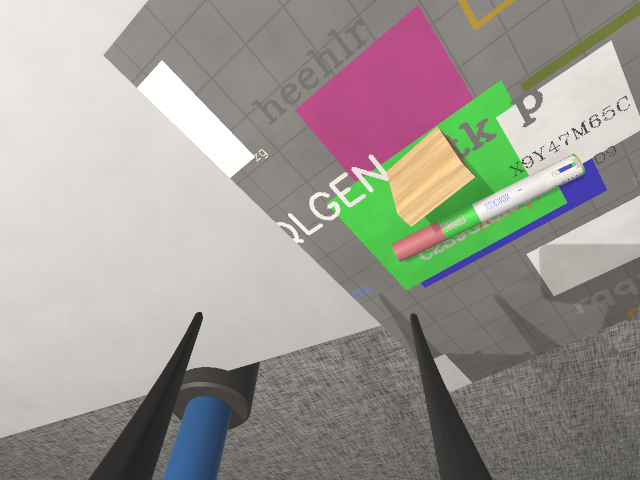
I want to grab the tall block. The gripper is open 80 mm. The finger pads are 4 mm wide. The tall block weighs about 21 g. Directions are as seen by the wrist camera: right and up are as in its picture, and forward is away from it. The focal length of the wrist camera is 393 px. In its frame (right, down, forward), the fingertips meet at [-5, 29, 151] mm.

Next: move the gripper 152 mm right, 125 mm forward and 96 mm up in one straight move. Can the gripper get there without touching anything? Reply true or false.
false

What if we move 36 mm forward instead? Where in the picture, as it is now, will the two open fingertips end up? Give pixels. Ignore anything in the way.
[224, 300] and [392, 301]

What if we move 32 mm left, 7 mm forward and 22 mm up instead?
[130, 256] and [327, 257]
